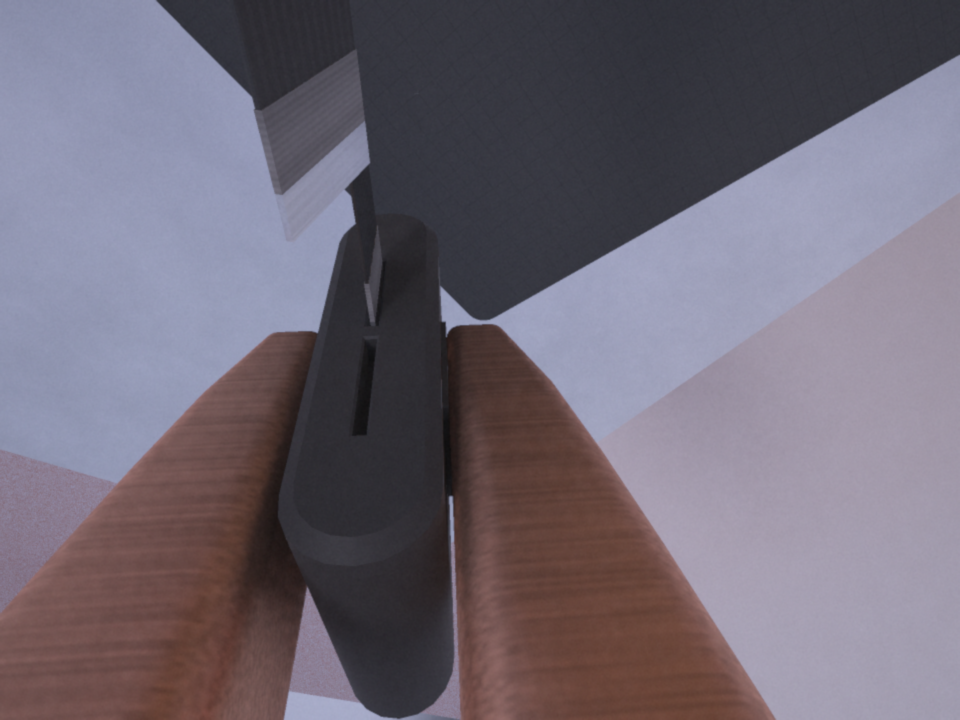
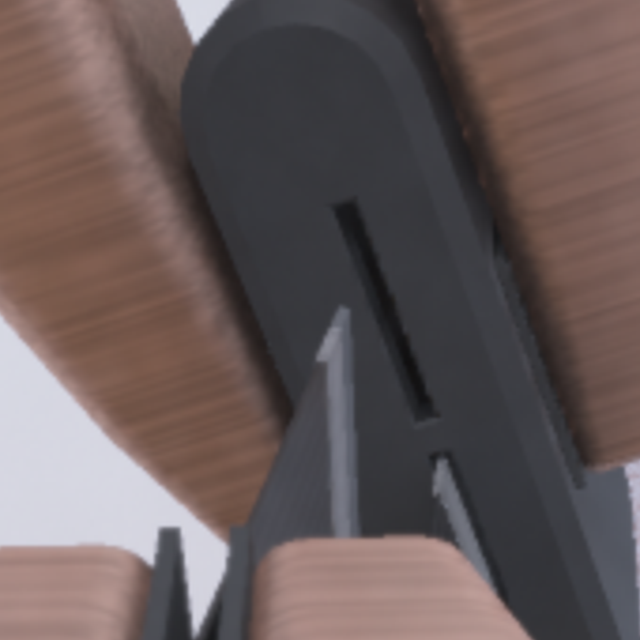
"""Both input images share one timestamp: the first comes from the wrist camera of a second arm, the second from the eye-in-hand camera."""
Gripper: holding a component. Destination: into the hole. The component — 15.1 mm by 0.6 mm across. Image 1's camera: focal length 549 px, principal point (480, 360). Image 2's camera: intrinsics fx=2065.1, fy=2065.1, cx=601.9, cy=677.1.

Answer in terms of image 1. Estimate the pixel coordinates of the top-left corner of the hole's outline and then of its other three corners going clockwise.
(364, 337), (376, 337), (366, 433), (351, 434)
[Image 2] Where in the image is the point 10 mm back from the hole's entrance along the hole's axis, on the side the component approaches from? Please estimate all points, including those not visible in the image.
(373, 365)
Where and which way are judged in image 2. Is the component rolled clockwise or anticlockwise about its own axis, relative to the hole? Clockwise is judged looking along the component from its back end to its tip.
Clockwise
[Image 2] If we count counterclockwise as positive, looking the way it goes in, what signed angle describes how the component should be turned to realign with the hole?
18.7°
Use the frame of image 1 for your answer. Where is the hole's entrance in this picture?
(365, 381)
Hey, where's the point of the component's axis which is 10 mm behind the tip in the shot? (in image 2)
(327, 497)
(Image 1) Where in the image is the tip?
(332, 197)
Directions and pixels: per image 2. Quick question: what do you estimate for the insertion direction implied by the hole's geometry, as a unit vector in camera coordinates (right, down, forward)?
[-0.02, -0.47, 0.88]
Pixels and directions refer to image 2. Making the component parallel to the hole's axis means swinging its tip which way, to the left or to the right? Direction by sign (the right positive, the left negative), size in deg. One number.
-2.0
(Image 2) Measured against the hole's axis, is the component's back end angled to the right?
No
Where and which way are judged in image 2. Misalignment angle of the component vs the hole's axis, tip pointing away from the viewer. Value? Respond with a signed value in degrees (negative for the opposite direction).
1.2
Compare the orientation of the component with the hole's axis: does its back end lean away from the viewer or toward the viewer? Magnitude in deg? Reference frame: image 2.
Toward, 1.2 deg
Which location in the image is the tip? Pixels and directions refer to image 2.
(349, 434)
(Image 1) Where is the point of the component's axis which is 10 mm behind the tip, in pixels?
(311, 75)
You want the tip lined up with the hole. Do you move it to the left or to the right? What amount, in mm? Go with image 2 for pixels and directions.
Right, 0.4 mm
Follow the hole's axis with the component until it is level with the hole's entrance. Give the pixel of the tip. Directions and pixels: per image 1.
(366, 383)
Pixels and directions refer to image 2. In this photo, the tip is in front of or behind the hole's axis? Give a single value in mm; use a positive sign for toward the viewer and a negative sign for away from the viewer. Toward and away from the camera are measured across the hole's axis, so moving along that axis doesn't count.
0.2
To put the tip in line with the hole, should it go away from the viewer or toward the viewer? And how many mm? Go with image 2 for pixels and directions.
Away, 0.2 mm
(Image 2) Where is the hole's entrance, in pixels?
(385, 316)
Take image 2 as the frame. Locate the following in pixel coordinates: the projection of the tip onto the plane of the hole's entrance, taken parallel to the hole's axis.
(380, 311)
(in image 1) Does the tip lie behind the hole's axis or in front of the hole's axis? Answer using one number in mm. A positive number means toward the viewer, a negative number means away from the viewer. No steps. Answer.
0.4
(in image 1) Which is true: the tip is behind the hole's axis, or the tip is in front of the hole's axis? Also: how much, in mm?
In front, 0.4 mm
